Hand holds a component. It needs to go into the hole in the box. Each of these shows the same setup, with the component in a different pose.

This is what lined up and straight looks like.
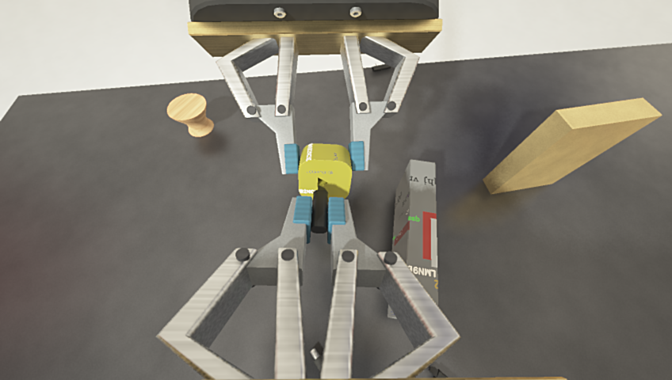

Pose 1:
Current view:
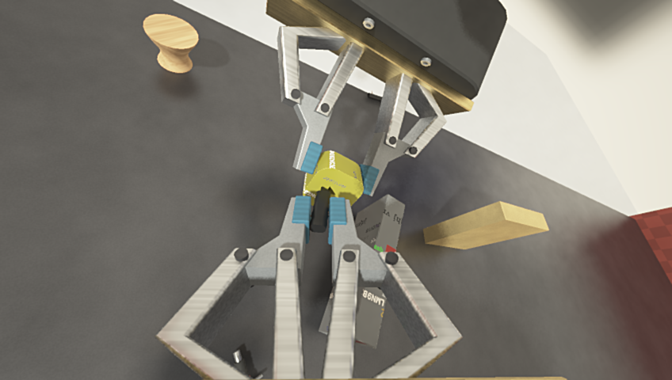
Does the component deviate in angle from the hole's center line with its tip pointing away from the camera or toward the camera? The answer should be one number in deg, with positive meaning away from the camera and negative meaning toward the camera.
3

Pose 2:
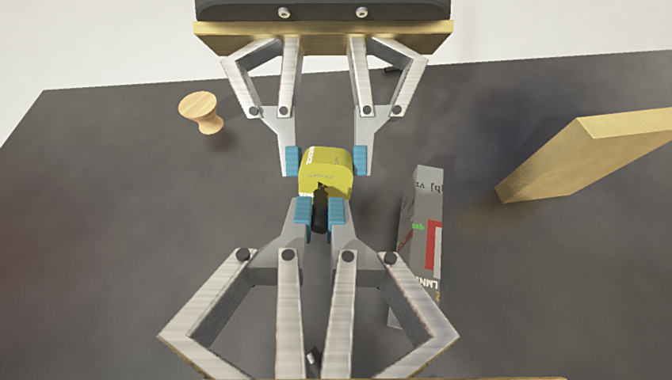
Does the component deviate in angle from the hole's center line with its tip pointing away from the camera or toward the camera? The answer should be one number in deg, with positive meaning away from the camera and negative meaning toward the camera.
1

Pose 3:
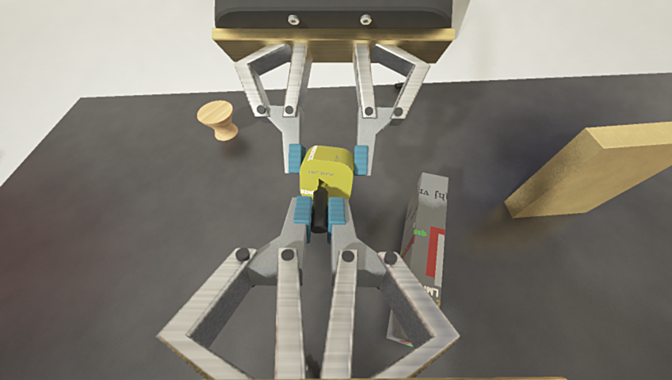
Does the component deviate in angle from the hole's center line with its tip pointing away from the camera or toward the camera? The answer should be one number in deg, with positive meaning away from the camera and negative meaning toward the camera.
-2

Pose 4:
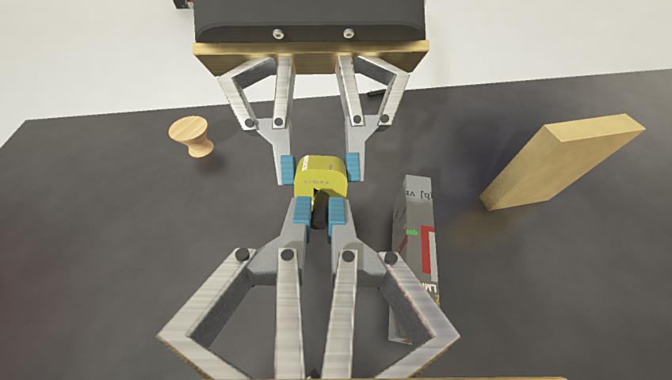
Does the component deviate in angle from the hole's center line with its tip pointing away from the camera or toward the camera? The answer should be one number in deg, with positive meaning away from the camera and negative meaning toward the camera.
5

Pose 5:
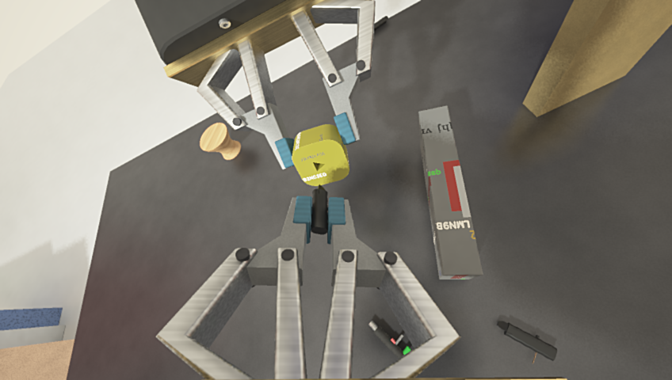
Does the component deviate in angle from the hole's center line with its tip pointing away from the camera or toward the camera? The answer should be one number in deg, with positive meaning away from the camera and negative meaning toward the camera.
0

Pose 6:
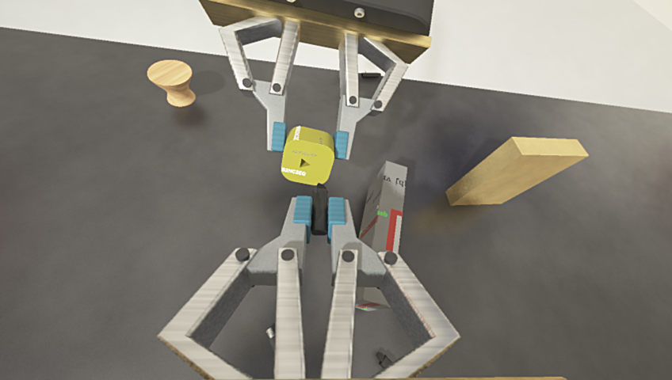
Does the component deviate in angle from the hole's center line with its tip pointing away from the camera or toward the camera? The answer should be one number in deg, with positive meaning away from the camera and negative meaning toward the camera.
-9

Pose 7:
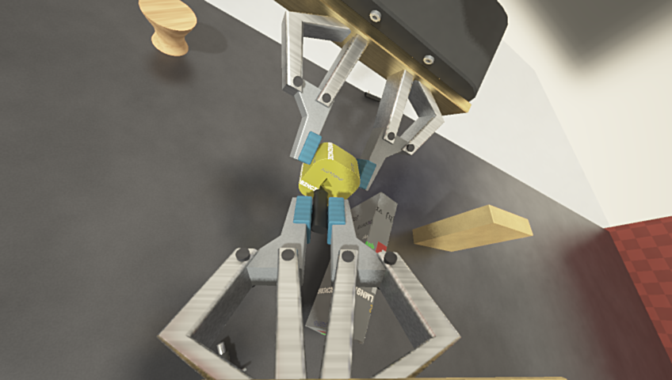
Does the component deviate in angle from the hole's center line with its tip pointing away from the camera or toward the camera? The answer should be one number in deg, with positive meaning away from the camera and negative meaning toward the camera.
0
